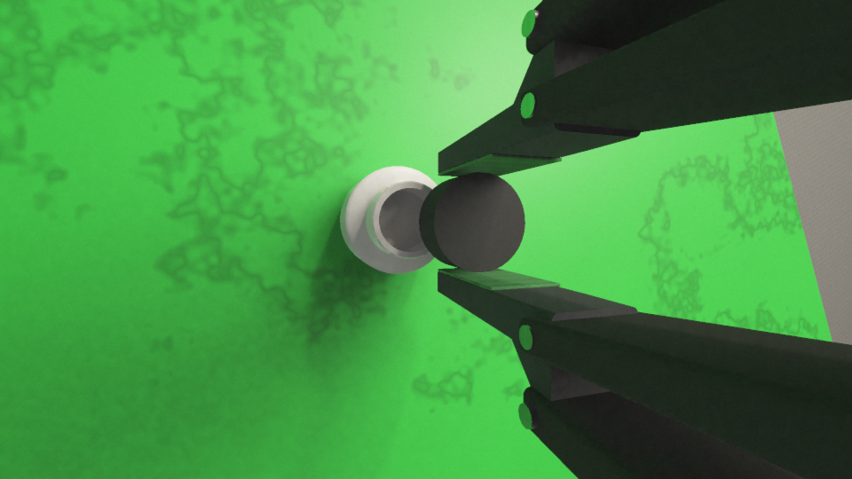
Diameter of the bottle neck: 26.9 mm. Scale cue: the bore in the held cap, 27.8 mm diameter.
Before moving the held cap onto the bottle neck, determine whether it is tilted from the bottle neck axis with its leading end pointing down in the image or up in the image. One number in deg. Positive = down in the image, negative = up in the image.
0
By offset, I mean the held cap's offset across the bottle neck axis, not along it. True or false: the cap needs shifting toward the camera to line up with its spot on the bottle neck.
True
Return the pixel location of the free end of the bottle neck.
(410, 220)
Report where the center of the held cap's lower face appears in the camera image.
(461, 222)
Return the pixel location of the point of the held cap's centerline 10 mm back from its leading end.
(473, 222)
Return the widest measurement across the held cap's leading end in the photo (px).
89 px
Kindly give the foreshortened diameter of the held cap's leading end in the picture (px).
81 px
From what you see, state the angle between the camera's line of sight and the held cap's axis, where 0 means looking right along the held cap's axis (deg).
24°
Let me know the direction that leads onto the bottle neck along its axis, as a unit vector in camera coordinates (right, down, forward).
[-0.29, -0.02, 0.96]
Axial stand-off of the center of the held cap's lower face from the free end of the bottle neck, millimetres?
0.2 mm
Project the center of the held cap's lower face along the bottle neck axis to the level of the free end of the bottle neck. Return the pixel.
(461, 222)
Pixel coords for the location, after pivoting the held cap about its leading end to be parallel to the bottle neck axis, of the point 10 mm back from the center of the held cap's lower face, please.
(473, 222)
